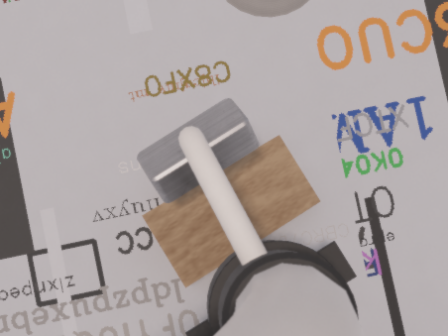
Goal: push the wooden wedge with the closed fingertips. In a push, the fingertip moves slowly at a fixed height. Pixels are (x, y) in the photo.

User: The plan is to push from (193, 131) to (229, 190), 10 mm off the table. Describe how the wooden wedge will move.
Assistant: It slides, and turns clockwise by about 15° (seen from above).
